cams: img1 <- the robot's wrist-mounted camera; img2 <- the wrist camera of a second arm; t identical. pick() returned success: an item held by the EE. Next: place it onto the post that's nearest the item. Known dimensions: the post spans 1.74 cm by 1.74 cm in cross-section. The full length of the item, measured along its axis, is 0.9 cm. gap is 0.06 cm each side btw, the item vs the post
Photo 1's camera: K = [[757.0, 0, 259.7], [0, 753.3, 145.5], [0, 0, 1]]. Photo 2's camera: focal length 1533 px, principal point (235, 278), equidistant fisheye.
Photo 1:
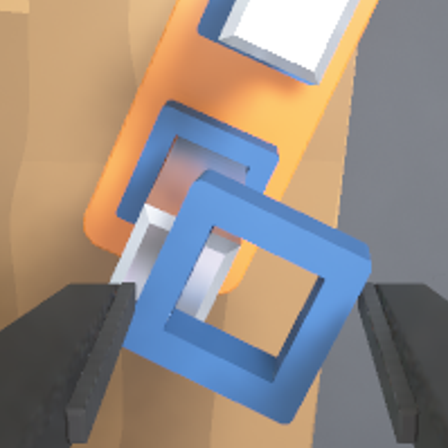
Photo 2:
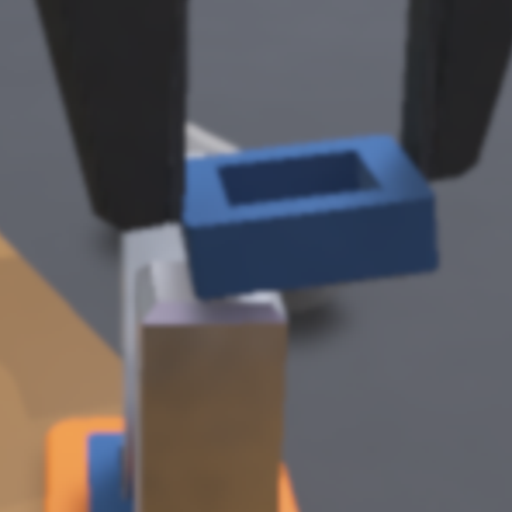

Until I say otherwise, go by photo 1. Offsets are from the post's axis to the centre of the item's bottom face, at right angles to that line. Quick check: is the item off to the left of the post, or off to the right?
It's off to the right.

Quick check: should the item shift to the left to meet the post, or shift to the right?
It should shift to the left.

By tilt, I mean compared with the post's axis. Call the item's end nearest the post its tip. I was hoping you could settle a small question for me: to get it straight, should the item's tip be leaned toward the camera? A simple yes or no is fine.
Yes

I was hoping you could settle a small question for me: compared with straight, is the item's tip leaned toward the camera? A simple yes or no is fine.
No

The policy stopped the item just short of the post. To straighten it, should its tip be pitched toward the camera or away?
Its tip should be pitched toward the camera.

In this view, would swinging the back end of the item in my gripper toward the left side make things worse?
Yes

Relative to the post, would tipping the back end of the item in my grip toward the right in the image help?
Yes

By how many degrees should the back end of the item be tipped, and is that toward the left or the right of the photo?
6°, toward the right.

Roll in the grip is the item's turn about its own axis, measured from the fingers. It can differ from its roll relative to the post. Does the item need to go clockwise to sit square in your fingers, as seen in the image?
No
